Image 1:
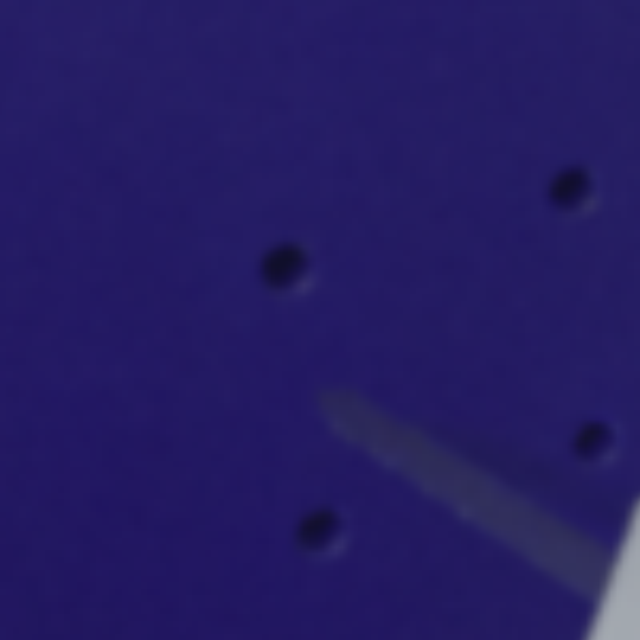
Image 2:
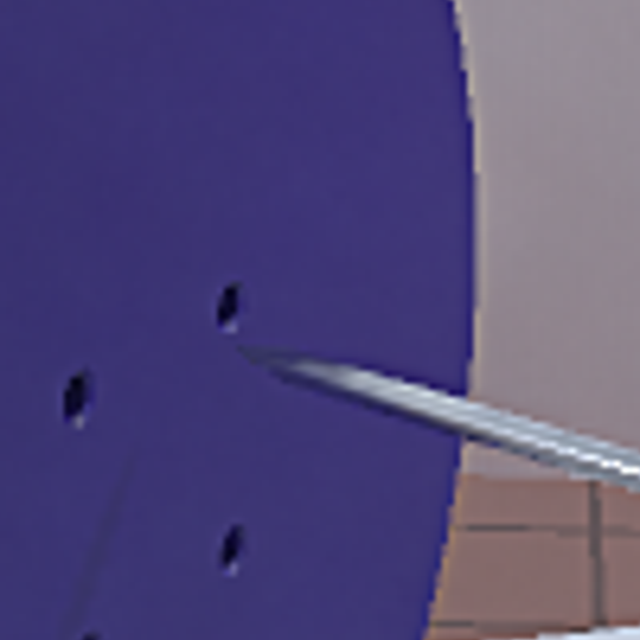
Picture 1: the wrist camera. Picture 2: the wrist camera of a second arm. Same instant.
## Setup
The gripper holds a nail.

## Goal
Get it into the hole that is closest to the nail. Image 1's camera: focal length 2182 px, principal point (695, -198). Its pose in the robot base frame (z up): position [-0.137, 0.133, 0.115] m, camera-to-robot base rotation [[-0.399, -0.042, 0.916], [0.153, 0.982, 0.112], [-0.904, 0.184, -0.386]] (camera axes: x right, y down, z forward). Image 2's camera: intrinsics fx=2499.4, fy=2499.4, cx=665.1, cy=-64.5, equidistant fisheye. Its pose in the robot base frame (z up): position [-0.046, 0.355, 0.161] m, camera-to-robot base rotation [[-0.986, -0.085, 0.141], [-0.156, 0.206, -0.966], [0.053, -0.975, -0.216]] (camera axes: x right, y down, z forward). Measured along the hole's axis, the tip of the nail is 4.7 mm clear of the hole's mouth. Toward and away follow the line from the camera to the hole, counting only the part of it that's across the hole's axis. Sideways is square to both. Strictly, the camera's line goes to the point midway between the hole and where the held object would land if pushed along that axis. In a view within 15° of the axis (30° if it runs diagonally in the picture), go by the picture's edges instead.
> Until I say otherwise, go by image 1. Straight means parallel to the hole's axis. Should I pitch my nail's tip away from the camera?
No.
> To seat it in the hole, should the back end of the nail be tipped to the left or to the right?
left
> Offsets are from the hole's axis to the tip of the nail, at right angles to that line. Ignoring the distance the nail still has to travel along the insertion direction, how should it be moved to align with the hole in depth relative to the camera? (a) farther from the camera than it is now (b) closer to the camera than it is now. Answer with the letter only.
b
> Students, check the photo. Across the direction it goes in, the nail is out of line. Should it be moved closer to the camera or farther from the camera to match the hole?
Closer
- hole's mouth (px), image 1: (287, 270)
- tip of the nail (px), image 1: (318, 392)
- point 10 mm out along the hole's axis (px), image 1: (327, 337)
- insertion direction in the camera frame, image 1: [-0.42, -0.25, 0.87]
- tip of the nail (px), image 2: (236, 348)
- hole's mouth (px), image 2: (232, 307)
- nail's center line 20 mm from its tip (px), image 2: (483, 425)
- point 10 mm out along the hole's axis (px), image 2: (342, 331)
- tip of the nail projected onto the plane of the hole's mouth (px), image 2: (184, 336)
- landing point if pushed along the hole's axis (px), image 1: (300, 360)
